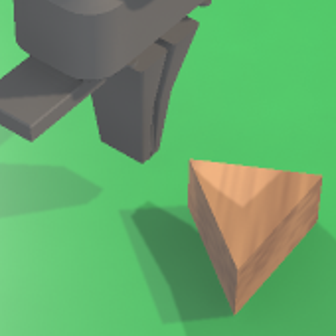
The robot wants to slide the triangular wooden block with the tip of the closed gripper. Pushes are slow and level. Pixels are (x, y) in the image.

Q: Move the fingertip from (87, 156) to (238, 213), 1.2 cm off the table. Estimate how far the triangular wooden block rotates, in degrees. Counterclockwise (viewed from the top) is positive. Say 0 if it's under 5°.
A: -30
